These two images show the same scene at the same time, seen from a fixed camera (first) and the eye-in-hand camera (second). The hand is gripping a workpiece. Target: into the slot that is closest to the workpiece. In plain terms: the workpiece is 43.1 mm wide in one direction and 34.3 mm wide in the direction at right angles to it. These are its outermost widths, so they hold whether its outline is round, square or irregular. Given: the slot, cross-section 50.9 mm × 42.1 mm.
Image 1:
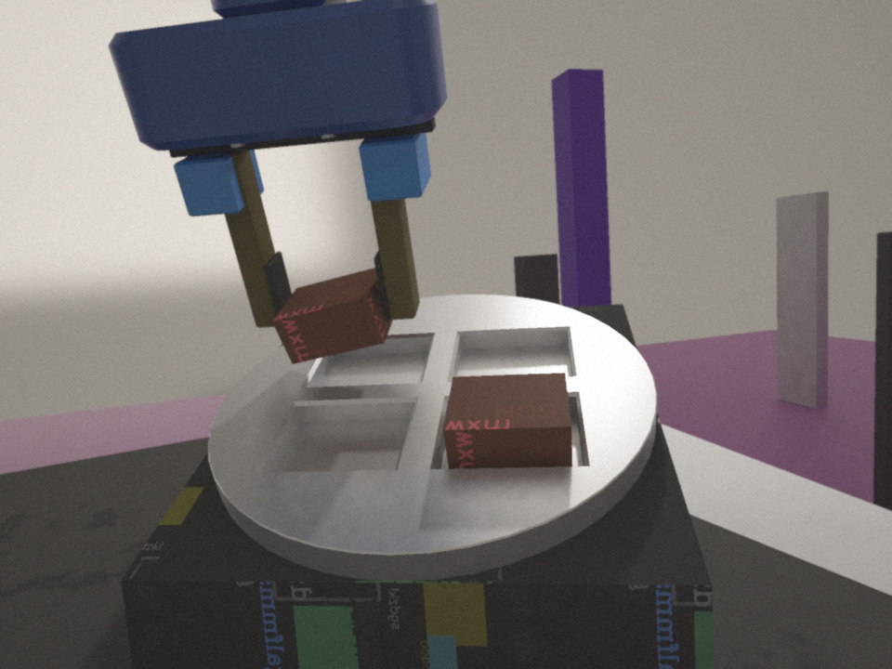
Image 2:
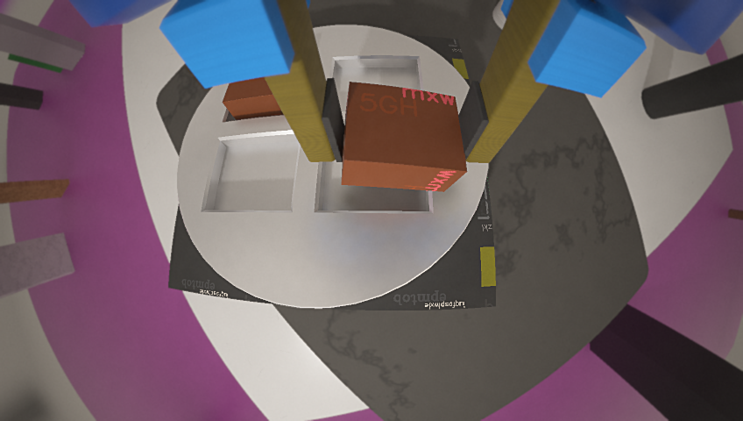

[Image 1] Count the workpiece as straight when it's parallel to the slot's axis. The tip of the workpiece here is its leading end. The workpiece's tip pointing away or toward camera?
toward

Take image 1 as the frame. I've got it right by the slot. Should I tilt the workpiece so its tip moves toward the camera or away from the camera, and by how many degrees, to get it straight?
Tip away from the camera, 3°

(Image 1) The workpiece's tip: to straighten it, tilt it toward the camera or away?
Away, by 3°.

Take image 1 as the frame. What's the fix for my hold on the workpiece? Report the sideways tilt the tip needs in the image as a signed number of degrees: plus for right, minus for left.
-10°

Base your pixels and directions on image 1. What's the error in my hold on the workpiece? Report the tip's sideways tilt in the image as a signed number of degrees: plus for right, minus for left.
10°

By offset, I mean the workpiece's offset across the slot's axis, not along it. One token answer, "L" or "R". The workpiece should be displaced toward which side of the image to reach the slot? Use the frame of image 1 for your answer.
R
